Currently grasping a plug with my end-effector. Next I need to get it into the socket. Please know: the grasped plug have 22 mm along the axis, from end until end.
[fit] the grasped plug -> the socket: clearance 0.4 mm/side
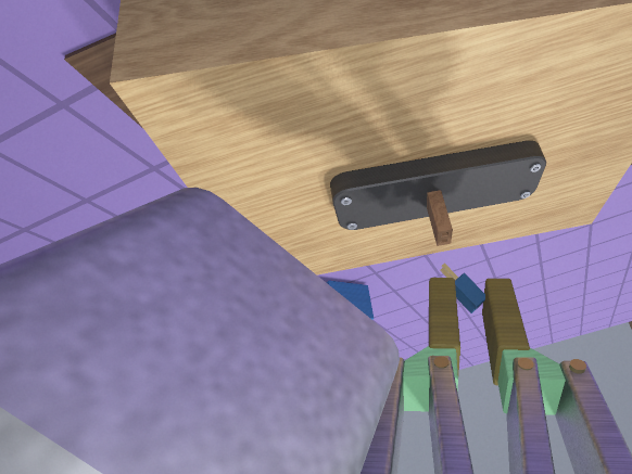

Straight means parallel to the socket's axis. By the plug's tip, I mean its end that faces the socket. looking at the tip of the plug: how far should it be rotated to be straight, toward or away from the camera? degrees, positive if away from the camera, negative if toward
+16°

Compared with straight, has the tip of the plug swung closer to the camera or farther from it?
closer

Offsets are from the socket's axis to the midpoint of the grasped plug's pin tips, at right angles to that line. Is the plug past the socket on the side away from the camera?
Yes

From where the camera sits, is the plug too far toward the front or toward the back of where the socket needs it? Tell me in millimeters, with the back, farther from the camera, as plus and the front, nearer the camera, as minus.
+4 mm

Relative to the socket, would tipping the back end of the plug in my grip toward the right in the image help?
No

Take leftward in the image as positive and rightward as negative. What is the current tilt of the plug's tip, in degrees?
28°

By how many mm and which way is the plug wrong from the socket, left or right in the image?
4 mm left

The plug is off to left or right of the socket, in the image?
Left

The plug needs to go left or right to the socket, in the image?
Right
